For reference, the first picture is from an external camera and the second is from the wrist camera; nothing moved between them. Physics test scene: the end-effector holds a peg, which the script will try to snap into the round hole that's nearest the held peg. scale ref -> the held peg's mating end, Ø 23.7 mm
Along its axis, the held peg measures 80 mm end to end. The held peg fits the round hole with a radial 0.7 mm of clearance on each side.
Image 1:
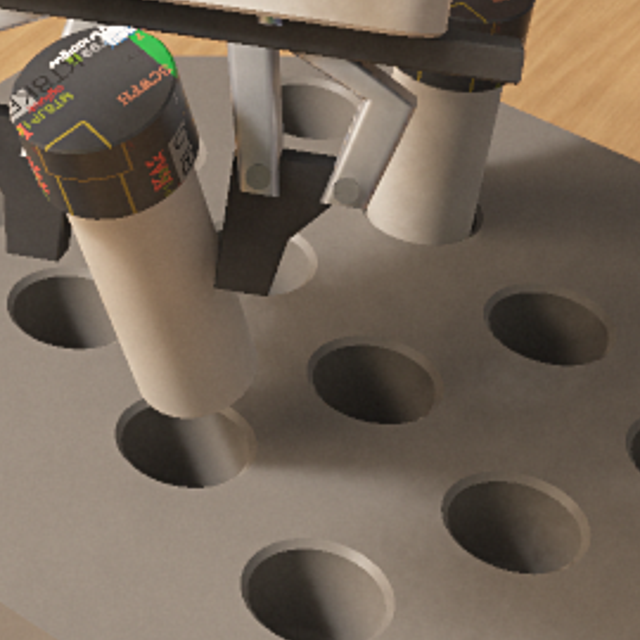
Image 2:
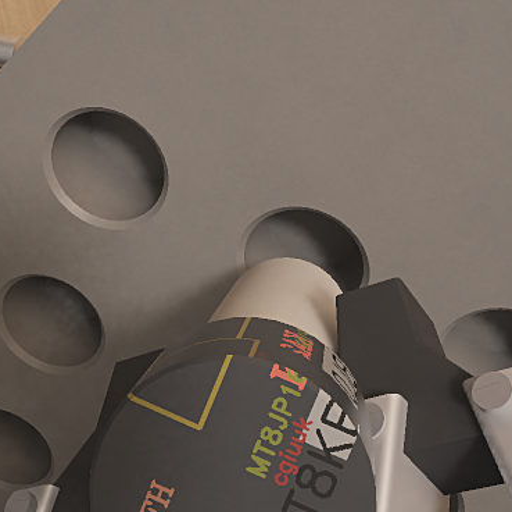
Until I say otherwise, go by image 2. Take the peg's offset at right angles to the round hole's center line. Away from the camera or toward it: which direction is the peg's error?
Away from the camera.
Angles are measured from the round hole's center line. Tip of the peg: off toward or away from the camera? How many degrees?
Away, 23.6°
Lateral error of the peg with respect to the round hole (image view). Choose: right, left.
Right
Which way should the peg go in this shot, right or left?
It should go left.
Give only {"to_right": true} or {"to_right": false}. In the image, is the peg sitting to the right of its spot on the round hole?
{"to_right": true}
